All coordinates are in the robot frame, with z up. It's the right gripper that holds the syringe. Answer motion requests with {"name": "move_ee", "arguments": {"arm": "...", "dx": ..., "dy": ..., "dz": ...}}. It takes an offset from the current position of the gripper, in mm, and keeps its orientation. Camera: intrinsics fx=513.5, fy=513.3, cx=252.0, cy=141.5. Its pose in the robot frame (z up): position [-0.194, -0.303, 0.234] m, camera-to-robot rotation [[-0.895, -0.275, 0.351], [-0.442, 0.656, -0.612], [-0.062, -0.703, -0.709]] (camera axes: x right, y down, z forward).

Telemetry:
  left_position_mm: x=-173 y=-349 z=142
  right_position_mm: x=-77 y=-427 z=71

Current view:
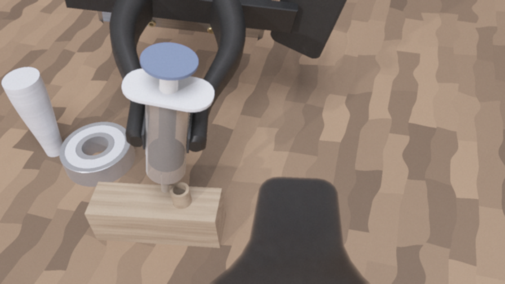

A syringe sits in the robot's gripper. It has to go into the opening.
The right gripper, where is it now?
x=-77 y=-427 z=71
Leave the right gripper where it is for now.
{"name": "move_ee", "arguments": {"arm": "right", "dx": 0, "dy": 0, "dz": 0}}
